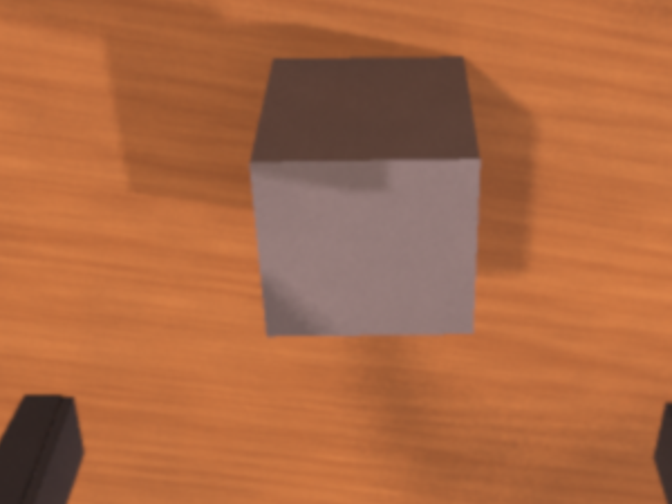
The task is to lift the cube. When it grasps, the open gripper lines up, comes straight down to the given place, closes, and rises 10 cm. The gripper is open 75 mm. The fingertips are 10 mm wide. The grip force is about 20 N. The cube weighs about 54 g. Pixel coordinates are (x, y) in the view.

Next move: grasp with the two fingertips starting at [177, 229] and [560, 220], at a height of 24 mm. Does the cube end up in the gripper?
Yes
